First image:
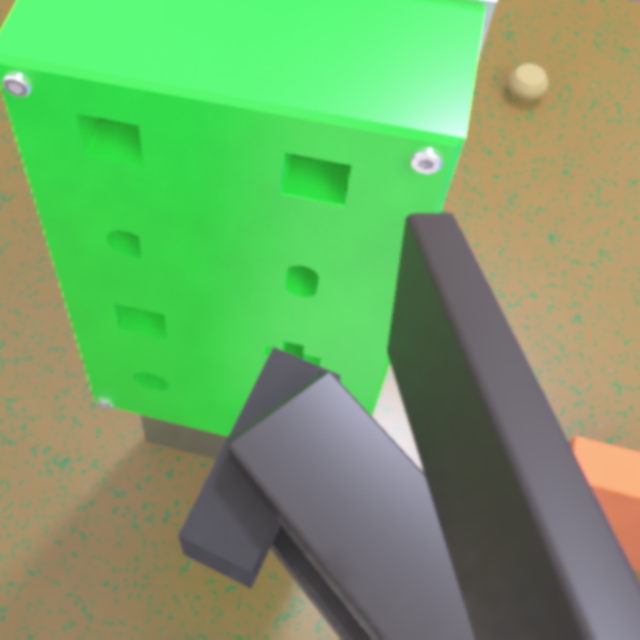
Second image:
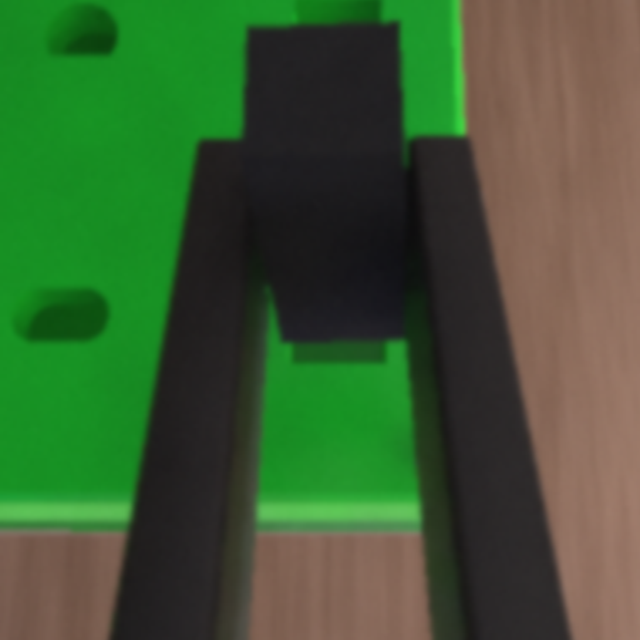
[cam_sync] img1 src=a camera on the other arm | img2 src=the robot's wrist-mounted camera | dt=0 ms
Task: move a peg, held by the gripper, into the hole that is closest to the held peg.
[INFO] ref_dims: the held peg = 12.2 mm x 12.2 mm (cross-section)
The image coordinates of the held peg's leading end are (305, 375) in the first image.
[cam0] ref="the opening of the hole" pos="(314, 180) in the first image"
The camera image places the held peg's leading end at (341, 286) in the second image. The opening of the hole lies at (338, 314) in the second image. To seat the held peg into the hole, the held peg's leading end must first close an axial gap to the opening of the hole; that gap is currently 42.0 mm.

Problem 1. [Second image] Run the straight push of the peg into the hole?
Not yet. Tilt the peg's tail end 2 deg to the right and 11 deg toward the bottom of the picture, pivoting on its tip. Move the peg 6.8 mm toward the top of the picture. Then guide it straight in.
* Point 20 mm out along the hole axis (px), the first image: (293, 263)
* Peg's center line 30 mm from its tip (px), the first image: (229, 534)
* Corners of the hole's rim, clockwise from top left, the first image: (284, 153), (350, 166), (343, 205), (281, 193)
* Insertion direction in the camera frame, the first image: [0.27, -0.82, 0.51]
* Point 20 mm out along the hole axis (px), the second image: (337, 277)
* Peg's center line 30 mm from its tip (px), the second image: (326, 122)
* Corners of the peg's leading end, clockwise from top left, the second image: (282, 235), (399, 232), (403, 340), (280, 343)
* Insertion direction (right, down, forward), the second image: [0.00, 0.32, 0.95]
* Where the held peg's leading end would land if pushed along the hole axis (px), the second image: (341, 364)
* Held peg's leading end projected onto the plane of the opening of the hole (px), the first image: (349, 185)
